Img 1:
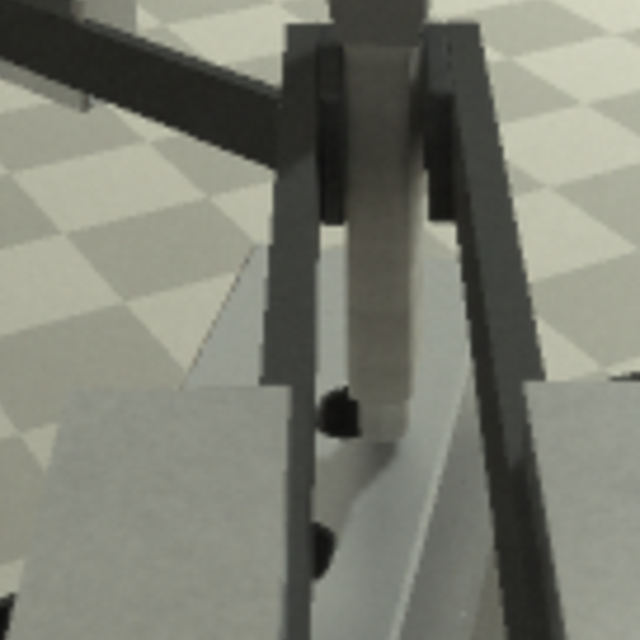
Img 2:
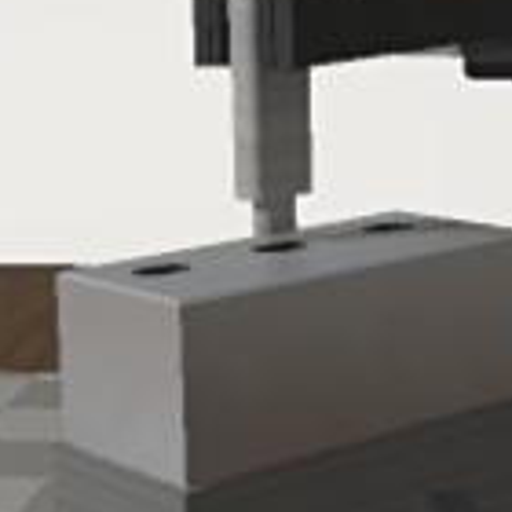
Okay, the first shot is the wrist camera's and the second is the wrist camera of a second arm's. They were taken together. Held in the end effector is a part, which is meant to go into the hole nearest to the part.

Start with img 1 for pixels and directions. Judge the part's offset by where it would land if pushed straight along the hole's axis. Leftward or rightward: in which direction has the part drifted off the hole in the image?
Rightward
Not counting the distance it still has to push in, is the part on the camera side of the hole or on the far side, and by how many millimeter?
On the camera side, 3.7 mm.
